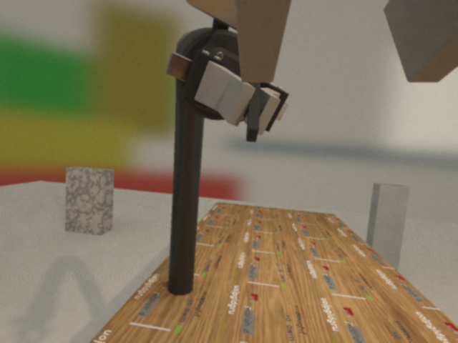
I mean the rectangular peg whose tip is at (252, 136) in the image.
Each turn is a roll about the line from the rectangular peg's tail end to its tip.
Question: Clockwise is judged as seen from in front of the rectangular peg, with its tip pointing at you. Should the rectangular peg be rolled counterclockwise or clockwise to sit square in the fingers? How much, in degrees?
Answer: Clockwise, 27°
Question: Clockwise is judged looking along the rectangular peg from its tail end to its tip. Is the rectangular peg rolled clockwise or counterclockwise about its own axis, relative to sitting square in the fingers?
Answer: Clockwise
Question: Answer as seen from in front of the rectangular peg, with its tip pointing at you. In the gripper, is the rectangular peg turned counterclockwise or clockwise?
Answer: Counterclockwise
